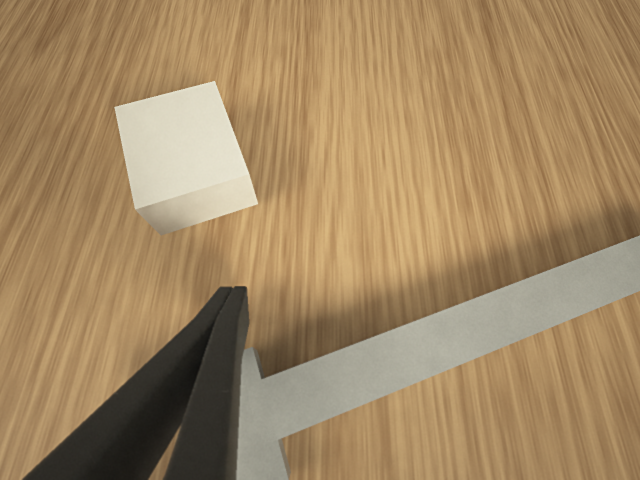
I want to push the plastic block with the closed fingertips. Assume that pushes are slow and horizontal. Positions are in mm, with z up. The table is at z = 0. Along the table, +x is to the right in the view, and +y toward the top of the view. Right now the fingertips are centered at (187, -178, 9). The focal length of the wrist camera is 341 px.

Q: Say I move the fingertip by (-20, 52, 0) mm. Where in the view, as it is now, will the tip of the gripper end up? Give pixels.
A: (204, 198)

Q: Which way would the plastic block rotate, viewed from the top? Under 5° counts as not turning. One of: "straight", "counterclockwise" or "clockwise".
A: straight
